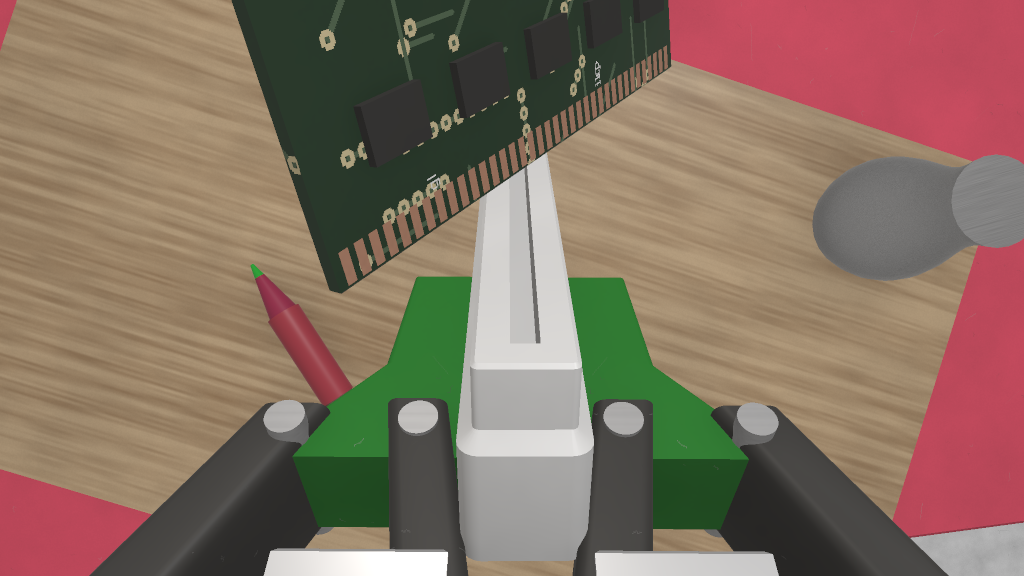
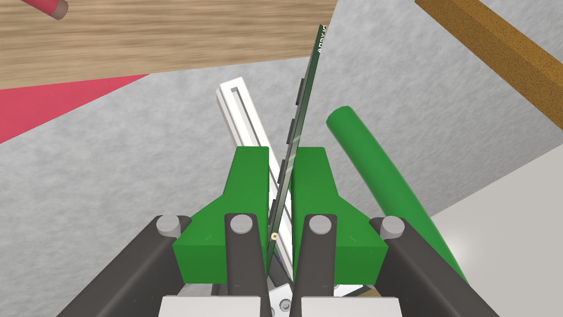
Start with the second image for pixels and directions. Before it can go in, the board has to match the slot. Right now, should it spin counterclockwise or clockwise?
counterclockwise

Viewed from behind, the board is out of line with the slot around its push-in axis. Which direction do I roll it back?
Counterclockwise

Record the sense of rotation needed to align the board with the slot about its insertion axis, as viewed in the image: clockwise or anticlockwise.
anticlockwise

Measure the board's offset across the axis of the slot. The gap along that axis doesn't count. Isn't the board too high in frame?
No

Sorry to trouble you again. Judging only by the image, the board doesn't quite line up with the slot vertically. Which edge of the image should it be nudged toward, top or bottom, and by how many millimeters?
Top, 0.6 mm

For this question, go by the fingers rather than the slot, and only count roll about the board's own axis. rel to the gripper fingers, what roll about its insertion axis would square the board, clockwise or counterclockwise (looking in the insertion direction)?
counterclockwise

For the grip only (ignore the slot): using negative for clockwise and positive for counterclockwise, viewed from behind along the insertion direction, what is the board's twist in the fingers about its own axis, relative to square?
-13°

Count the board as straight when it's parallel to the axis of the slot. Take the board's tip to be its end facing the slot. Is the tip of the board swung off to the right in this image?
Yes.

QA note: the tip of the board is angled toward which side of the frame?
Right

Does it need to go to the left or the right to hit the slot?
left

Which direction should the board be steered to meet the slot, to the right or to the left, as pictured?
It should be steered to the left.

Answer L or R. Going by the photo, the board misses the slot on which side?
R

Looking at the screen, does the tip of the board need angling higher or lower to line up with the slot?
Lower
